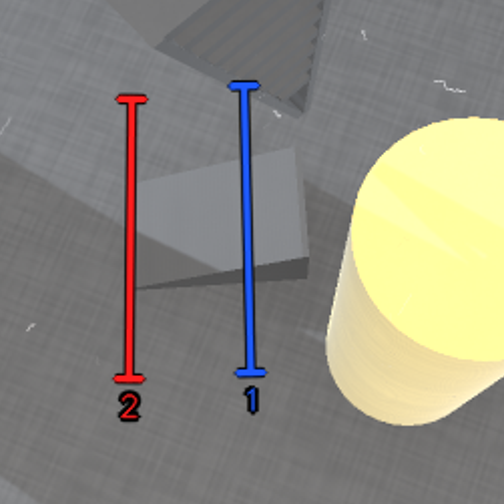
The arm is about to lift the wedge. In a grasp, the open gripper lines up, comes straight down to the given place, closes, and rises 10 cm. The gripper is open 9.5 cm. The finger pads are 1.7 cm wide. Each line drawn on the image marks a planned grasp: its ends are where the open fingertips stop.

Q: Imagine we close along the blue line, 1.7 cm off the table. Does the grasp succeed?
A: Yes.
